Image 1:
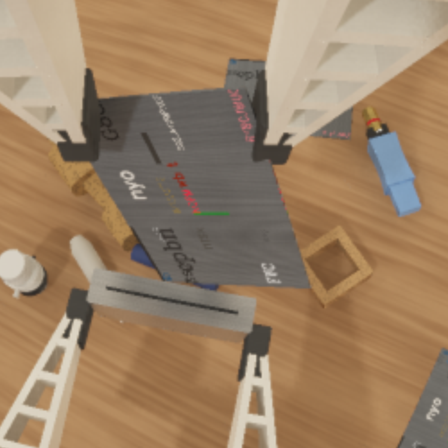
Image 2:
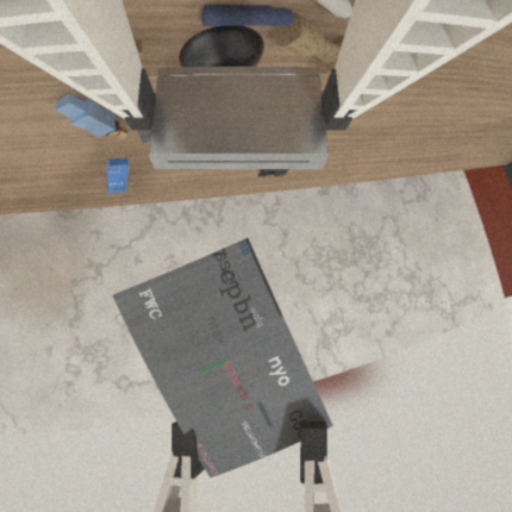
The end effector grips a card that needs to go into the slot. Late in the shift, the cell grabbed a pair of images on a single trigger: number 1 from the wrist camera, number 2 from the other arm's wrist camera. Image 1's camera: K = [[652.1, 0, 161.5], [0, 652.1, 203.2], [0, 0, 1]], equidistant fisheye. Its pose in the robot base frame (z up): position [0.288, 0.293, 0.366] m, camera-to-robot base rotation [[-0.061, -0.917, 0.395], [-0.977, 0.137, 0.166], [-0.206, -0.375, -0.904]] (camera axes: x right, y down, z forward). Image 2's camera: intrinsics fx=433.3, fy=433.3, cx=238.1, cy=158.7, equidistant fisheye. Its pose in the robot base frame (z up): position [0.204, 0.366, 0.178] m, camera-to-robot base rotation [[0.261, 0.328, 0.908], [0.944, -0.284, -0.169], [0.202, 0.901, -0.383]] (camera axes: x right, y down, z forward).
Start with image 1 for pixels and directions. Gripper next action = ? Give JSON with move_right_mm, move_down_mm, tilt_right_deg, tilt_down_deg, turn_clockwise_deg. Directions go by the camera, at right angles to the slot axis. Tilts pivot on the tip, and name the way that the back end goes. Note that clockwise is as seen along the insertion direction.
{"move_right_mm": -21.3, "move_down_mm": -1.6, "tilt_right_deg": 19, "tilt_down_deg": 23, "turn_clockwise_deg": -2}

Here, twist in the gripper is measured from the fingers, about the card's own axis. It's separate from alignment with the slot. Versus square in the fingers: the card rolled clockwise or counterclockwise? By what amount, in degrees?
16 deg clockwise
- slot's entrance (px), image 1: [171, 300]
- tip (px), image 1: [234, 284]
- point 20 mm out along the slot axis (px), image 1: [171, 291]
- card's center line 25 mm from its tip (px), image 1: [213, 240]
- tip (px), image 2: [179, 267]
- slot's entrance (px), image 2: [238, 161]
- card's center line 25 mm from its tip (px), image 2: [207, 328]
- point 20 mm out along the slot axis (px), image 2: [238, 211]
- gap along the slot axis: 40.5 mm
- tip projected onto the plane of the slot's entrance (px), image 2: [184, 164]
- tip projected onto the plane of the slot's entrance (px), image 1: [224, 304]

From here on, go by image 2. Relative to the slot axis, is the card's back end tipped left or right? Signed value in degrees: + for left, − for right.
-25

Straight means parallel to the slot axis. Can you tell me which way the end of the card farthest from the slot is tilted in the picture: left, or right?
Right
